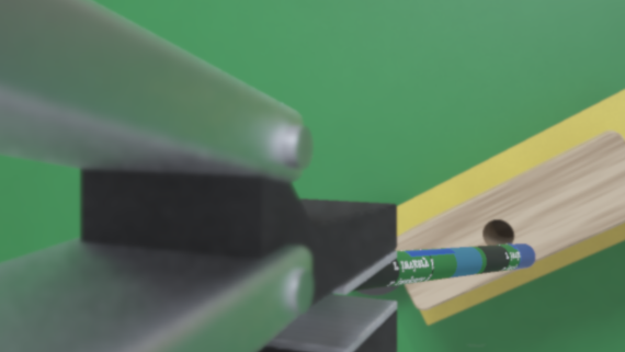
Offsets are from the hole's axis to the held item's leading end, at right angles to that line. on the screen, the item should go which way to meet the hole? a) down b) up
b
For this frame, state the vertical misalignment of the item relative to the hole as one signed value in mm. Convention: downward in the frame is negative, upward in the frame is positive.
-0.7 mm
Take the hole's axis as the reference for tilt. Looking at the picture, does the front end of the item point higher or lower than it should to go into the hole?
lower
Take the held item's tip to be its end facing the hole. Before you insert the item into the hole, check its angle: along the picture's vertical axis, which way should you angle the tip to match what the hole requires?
Up
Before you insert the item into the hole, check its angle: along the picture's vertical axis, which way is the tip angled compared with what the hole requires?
Down
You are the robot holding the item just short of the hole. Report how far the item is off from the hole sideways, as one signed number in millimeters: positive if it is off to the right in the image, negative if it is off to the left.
+11.1 mm
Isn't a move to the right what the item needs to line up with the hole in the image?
No
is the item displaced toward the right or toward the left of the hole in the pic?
toward the right
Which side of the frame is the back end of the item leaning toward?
Left
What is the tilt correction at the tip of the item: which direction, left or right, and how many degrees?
Left, 17°
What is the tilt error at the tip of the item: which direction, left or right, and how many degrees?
Right, 17°
